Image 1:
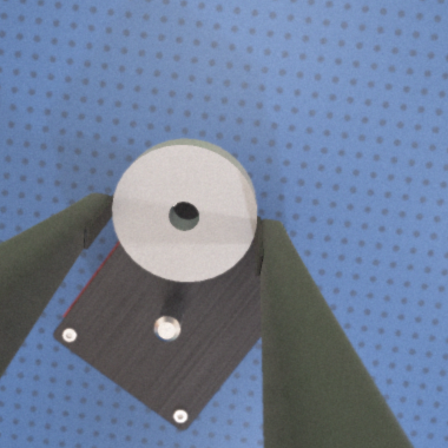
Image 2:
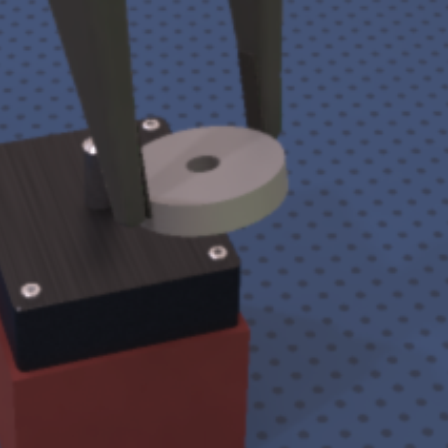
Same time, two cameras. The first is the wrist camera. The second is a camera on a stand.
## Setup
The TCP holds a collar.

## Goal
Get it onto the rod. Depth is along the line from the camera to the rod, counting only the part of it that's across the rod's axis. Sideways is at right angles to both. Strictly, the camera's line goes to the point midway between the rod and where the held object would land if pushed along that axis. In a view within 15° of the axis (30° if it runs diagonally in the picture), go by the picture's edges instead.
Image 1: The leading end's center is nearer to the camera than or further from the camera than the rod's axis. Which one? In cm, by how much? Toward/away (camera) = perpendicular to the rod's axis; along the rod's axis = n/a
Nearer, 4.1 cm
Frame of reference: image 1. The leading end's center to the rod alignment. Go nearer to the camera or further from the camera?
Further
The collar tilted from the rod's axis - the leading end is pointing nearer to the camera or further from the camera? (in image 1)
Nearer
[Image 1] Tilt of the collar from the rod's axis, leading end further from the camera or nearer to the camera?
Nearer
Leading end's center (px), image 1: (187, 206)
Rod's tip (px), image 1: (166, 330)
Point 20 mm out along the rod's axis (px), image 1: (158, 357)
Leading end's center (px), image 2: (207, 194)
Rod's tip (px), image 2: (98, 140)
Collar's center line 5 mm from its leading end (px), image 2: (204, 177)
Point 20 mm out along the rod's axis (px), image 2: (97, 79)
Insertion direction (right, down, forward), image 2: [-0.03, 0.87, 0.49]
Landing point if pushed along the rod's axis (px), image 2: (207, 208)
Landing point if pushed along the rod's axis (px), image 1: (188, 204)
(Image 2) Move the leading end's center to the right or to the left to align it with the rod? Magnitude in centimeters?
Left, 2.9 cm
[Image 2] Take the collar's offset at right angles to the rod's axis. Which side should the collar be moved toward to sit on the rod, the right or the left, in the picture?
left
